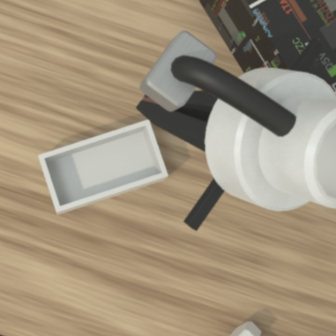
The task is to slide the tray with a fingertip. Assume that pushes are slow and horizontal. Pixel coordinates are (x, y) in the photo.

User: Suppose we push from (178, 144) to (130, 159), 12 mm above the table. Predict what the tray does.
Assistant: It slides along with almost no turn.
